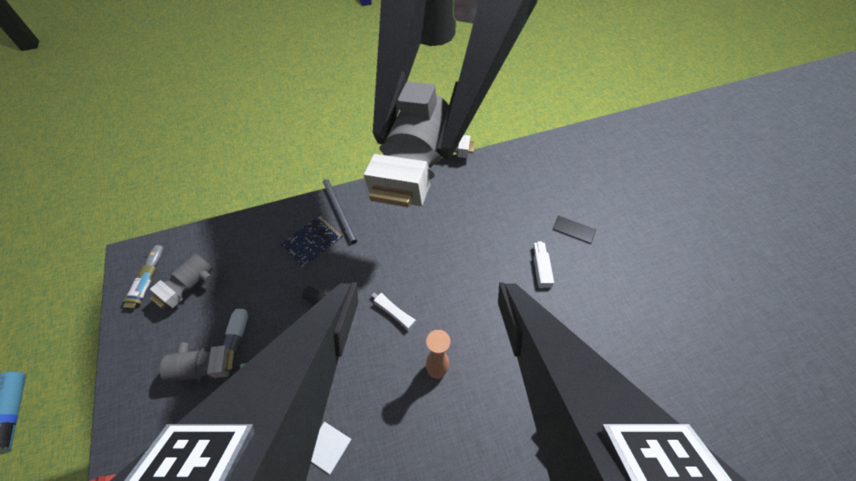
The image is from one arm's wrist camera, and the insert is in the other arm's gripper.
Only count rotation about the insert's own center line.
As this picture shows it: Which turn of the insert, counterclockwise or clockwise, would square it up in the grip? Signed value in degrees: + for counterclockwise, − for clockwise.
-5
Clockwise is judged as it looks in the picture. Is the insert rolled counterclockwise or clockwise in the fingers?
Counterclockwise
